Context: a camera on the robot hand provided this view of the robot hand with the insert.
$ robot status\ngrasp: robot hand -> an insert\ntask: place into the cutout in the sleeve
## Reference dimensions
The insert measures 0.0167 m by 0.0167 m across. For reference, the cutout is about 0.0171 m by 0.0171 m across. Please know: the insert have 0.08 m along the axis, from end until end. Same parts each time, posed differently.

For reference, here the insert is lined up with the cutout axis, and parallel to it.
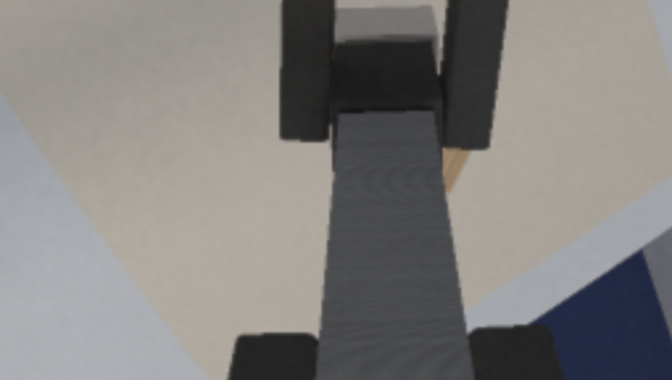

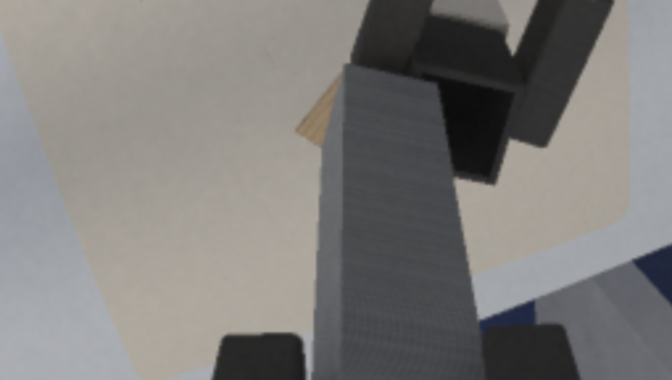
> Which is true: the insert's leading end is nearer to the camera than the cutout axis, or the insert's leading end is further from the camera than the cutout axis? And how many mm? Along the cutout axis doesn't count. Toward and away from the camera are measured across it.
nearer, 4.4 mm
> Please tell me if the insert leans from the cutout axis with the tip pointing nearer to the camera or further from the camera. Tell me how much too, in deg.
nearer, 7 deg
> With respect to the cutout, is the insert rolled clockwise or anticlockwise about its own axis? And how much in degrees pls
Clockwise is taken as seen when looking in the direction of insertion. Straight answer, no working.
clockwise, 2 deg
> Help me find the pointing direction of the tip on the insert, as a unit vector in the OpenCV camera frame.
[-0.04, -0.48, 0.88]

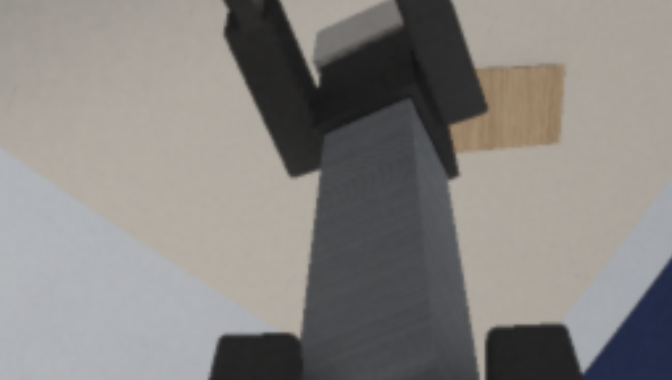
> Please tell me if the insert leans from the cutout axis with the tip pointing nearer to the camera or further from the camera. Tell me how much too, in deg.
0 deg
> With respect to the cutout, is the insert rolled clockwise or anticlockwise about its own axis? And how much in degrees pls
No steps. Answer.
0 deg
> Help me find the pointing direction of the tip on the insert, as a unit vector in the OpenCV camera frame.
[-0.02, -0.38, 0.92]
